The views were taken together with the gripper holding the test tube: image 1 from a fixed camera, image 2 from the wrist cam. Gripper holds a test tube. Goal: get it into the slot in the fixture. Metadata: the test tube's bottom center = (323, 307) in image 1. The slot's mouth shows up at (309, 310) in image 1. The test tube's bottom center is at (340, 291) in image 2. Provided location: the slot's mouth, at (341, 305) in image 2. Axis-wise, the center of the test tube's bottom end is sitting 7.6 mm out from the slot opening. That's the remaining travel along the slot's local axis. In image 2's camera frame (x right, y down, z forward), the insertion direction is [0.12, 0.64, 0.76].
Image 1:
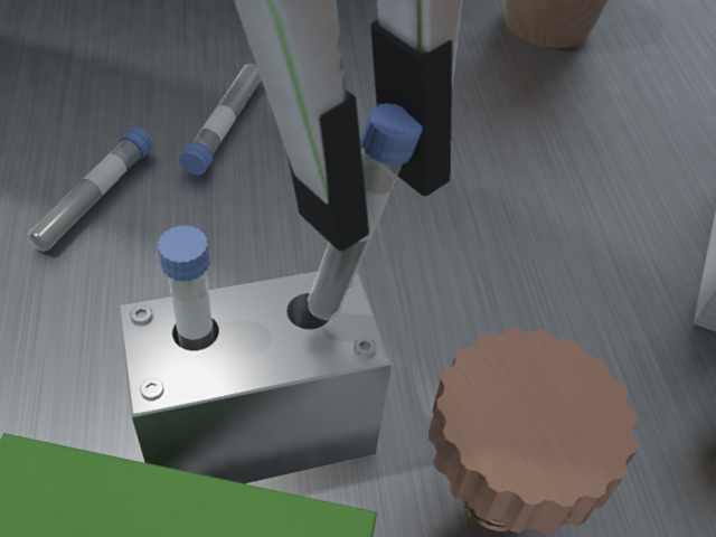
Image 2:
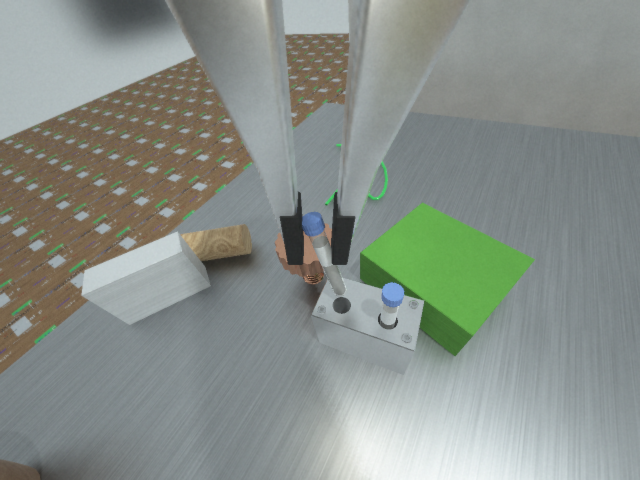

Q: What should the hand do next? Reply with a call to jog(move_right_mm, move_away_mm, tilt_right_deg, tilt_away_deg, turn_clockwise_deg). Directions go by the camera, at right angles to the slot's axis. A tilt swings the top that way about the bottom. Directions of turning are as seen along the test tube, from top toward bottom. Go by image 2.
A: jog(-0.2, -5.5, 10, -6, 0)
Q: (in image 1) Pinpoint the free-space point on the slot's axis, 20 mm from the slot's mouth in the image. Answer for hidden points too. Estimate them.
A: (311, 261)
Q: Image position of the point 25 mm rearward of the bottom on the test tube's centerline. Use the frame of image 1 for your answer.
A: (349, 240)
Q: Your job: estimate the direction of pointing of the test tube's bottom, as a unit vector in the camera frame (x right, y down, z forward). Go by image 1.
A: [-0.27, 0.64, 0.72]
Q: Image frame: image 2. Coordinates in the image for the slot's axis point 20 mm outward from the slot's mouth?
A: (339, 289)
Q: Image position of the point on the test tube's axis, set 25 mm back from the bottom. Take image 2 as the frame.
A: (329, 265)
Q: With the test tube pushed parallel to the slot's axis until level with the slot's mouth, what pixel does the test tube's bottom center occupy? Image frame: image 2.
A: (341, 297)
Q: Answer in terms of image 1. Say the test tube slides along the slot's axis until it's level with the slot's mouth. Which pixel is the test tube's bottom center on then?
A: (322, 325)
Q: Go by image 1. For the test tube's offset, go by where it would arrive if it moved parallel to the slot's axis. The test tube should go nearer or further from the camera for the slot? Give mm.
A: Further, 4.3 mm.
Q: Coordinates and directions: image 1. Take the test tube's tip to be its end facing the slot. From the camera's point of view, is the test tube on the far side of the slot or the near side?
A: The near side
